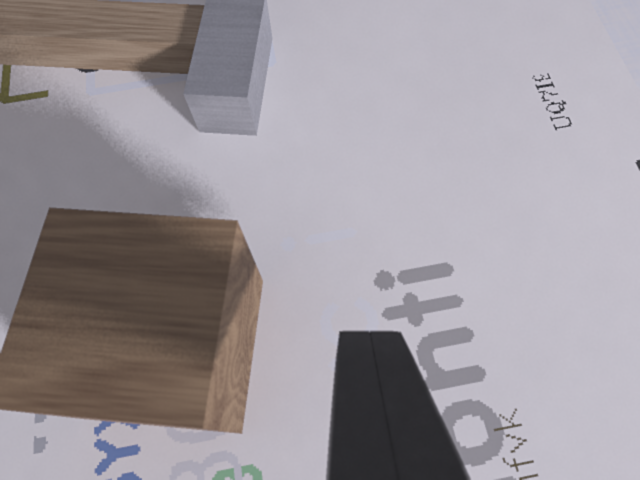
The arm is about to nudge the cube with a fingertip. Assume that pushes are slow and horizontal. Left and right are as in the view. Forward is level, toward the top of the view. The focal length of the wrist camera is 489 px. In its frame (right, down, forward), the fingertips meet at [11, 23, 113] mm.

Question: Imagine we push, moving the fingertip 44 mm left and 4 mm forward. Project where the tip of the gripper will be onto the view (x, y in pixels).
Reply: [184, 322]

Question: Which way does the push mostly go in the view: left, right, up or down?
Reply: left

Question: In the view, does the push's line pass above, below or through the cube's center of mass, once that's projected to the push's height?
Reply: Through it

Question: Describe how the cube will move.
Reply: It slides along with almost no turn.

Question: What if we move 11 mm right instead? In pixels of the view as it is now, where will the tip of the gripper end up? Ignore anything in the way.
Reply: [416, 337]

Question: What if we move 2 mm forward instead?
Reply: [368, 327]

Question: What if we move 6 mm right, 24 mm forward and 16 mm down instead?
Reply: [384, 264]
